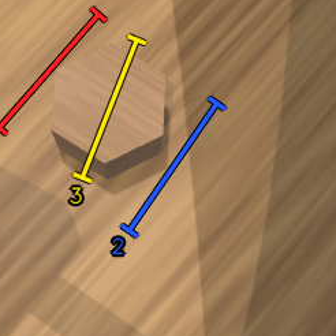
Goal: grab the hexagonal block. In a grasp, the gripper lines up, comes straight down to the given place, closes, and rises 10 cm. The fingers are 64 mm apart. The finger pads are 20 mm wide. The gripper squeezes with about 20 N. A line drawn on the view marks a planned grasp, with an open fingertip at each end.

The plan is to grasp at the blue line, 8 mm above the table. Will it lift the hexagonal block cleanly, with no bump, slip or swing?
No
